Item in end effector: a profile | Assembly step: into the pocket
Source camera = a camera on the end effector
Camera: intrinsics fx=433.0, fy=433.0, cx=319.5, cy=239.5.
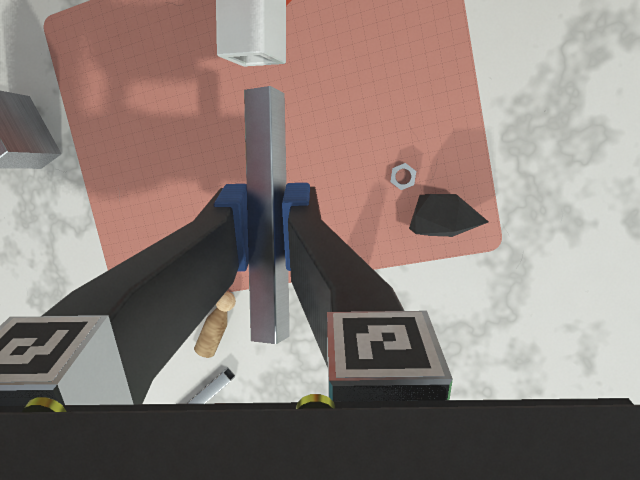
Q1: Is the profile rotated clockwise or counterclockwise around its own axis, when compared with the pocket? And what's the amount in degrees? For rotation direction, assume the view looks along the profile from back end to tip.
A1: counterclockwise, 2 deg
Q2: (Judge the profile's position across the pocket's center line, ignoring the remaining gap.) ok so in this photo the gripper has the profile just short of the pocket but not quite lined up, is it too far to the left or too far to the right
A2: too far to the right
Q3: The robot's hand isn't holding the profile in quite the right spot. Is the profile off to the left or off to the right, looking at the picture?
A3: It's off to the right.
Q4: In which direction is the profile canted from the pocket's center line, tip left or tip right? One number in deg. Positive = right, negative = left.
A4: -1
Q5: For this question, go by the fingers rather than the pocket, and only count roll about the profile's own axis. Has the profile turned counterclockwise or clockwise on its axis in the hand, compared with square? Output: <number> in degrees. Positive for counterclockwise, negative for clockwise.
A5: 23
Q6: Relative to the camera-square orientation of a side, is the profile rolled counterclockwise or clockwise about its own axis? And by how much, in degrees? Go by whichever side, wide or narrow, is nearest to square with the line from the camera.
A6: counterclockwise, 30 deg
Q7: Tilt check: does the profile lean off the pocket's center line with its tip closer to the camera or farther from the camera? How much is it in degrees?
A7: farther, 7 deg
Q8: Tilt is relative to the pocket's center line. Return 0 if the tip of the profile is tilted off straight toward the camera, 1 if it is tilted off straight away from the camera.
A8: 1
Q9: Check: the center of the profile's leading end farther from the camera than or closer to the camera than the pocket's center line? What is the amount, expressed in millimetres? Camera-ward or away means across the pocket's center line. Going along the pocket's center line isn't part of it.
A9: closer, 1.7 mm
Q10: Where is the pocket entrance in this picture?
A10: (252, 60)
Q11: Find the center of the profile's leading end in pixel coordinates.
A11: (264, 91)
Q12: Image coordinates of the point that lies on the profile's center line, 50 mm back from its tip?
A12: (268, 245)
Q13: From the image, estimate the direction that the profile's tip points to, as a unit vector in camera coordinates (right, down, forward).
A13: [-0.02, -1.00, -0.06]
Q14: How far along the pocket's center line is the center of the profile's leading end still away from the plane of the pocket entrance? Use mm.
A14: 9.9 mm
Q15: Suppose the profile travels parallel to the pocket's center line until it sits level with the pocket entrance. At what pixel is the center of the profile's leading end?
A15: (264, 59)
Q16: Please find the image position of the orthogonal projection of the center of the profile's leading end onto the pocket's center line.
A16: (252, 92)
